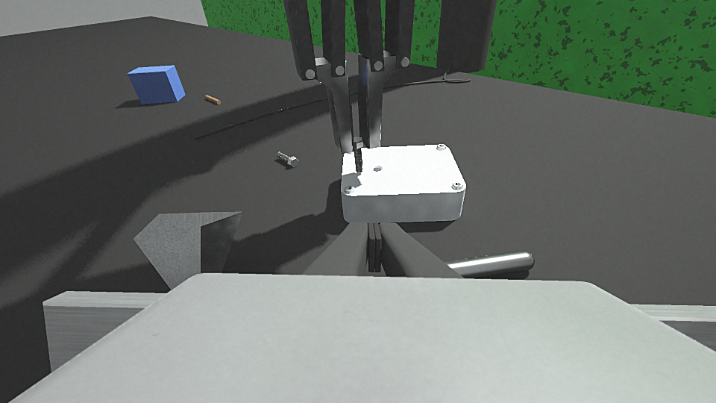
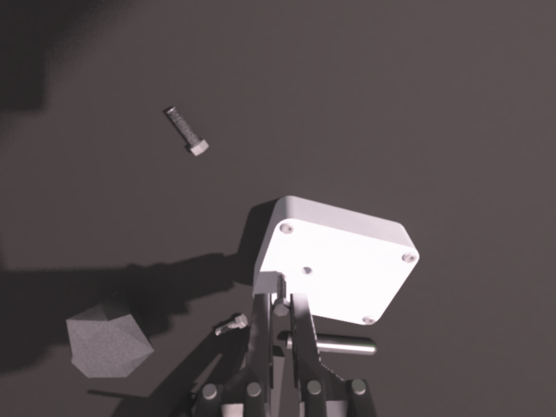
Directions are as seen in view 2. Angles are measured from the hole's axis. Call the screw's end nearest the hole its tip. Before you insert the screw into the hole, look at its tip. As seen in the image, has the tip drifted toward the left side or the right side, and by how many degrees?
The right side, 2.0 degrees
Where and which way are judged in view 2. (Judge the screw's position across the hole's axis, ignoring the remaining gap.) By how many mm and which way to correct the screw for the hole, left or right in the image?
12.7 mm right
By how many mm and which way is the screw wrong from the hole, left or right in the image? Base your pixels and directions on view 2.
12.7 mm left
